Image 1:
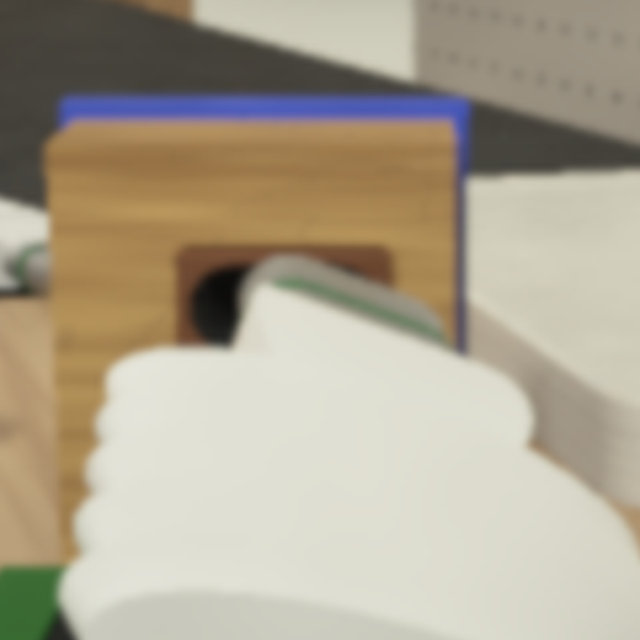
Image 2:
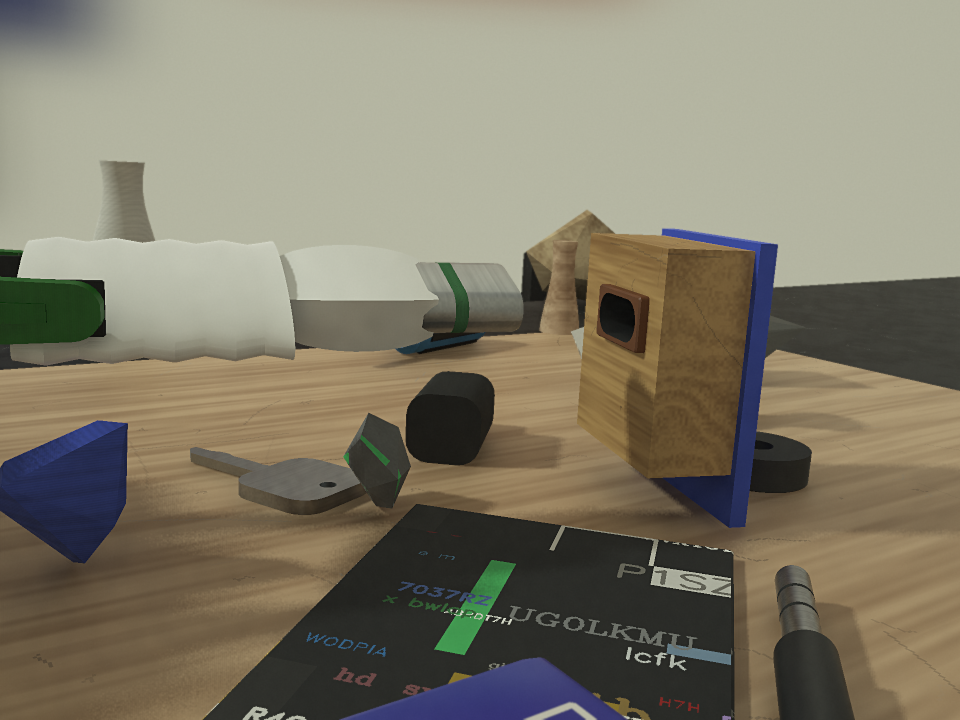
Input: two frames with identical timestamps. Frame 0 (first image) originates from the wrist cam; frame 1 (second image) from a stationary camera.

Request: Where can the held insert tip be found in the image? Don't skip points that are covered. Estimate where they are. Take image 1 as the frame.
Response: [342, 321]
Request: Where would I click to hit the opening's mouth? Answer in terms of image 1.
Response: [283, 308]
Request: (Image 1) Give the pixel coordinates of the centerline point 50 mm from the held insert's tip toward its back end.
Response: [379, 482]
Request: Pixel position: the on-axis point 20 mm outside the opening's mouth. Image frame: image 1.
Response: [271, 353]
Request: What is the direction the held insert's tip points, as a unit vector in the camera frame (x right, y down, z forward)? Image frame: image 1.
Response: [-0.09, -0.21, 0.97]
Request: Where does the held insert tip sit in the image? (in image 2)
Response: [507, 296]
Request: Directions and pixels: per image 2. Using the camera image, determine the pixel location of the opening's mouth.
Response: [616, 316]
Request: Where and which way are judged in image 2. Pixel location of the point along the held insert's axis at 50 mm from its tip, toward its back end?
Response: [271, 296]
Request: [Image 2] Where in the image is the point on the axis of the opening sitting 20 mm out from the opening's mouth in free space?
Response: [534, 316]
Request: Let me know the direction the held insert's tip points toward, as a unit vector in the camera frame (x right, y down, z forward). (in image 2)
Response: [0.94, -0.02, 0.34]
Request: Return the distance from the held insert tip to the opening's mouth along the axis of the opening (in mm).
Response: 29 mm
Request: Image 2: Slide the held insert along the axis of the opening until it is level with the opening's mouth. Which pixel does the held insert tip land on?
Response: [631, 298]
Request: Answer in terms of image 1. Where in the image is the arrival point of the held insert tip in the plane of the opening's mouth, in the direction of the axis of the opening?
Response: [351, 260]
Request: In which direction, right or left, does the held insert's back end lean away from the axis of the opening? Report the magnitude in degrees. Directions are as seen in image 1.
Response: Right, 5 degrees
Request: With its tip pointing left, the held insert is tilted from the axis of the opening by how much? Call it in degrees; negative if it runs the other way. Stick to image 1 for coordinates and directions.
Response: +5
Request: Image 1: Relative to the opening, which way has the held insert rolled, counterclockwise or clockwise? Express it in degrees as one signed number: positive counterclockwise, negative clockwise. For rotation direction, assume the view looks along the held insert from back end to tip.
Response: -22
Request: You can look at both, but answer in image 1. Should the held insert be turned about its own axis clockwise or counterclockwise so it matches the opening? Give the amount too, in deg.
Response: Counterclockwise, 22 degrees
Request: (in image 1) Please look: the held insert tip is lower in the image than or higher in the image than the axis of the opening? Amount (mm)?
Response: Higher, 5 mm
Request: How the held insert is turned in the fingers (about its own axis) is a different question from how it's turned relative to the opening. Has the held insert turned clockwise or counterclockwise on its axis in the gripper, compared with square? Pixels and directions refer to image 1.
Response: Clockwise
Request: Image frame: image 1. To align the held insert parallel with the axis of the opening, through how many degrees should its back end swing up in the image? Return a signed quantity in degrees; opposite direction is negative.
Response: 0
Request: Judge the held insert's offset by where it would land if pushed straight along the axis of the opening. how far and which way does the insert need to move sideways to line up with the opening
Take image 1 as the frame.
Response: 7 mm left
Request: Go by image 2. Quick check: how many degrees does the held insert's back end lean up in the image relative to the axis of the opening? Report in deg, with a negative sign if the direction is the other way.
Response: -1
